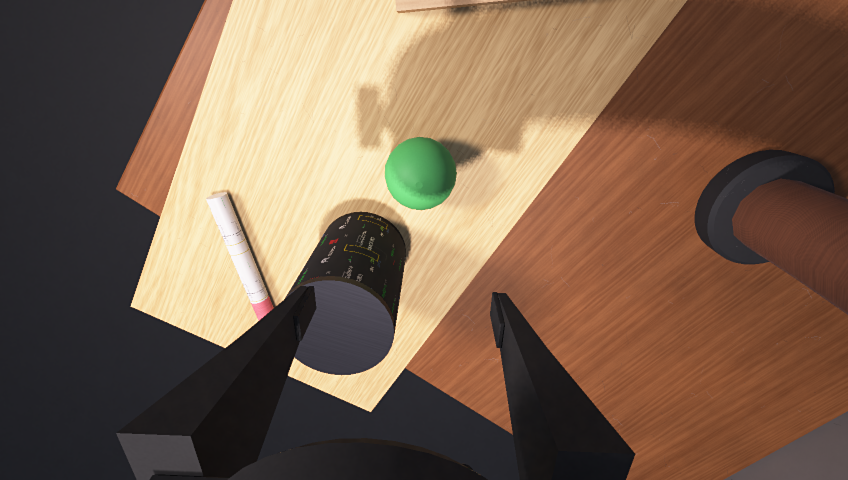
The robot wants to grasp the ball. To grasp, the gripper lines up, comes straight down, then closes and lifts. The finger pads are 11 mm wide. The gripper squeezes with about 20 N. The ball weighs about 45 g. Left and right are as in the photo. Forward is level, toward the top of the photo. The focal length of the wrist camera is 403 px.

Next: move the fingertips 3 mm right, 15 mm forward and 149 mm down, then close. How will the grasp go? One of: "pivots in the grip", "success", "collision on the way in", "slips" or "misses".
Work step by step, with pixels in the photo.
Open fingertips: [374, 161] and [471, 164]
Their height above the table: 31 mm
Way in: clear.
The fingers overlap it by 21 mm from their tips.
Width at the pads: 49 mm
Once gripped, the pads press on it about 15° from head-on.
Weight: about 45 g
Center of mass: [420, 174], 10 mm horizontally from the middle of where it's gripped
The pads can hold that.
Answer: success
